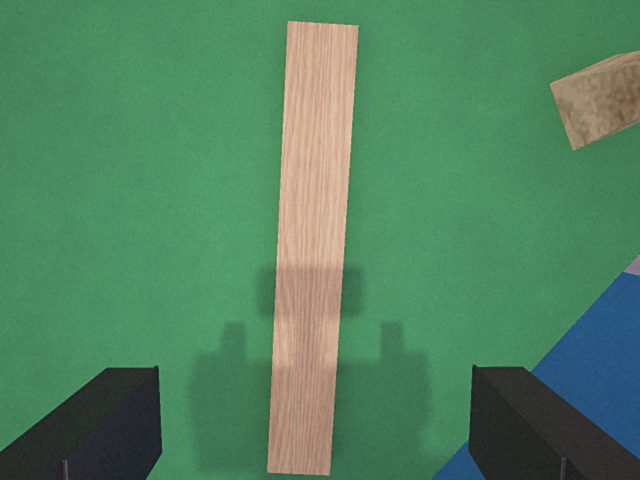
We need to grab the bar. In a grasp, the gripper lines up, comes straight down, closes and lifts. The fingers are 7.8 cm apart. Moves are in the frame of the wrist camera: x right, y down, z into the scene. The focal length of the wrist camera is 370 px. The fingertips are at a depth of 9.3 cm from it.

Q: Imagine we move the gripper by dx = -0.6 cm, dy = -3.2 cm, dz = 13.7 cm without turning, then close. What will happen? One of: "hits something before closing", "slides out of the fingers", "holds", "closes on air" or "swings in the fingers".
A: holds

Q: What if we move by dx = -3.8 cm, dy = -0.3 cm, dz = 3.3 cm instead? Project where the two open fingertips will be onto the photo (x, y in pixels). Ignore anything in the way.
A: [89, 357] and [318, 357]

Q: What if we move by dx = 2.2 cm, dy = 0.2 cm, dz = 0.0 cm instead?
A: [248, 418] and [557, 417]

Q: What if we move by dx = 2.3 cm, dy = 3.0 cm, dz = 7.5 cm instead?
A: [282, 400] and [453, 399]

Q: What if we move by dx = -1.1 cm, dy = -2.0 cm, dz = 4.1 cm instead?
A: [178, 303] and [393, 303]

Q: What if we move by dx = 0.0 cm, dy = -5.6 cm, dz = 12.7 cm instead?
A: [252, 217] and [383, 217]
